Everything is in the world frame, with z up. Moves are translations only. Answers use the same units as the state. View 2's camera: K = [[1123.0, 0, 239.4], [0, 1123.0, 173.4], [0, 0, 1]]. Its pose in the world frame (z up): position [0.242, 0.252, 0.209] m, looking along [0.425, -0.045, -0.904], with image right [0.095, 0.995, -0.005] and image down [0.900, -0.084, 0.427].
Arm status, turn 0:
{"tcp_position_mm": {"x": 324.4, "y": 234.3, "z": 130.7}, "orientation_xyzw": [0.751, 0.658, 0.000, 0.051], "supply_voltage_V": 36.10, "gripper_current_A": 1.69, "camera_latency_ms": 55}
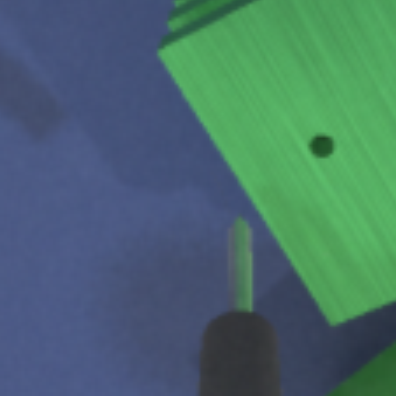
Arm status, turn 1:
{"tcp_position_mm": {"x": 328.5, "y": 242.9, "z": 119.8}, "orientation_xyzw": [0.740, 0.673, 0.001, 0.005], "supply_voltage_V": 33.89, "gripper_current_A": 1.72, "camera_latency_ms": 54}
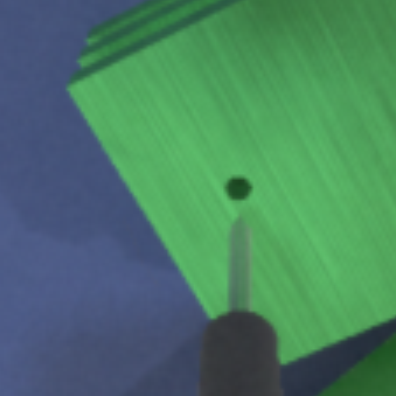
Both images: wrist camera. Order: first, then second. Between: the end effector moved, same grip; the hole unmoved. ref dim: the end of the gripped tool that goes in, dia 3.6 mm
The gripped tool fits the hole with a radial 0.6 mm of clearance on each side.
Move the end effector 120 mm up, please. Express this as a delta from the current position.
{"x": 0.0, "y": 0.0, "z": 120.0}
